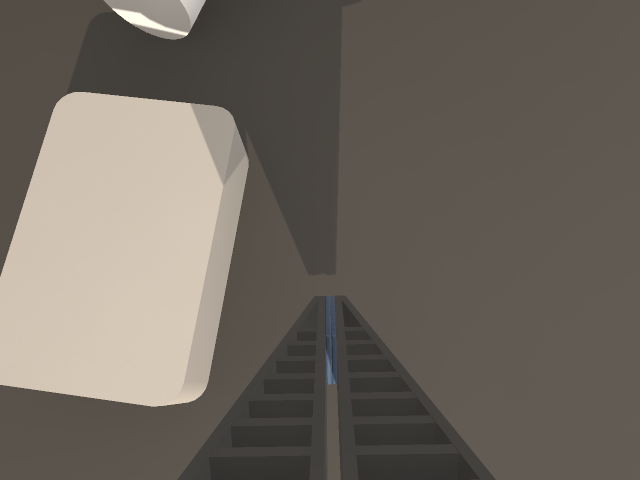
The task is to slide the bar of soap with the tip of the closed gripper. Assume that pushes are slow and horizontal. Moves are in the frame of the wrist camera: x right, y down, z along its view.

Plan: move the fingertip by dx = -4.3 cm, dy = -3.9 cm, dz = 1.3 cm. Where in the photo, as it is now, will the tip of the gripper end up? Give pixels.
(195, 187)

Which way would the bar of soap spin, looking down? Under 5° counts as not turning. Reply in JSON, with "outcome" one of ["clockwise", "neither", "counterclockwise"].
{"outcome": "counterclockwise"}

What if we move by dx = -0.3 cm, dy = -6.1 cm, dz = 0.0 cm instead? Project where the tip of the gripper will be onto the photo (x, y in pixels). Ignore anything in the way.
(318, 107)

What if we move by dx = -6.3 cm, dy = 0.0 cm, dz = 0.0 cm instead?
(115, 317)
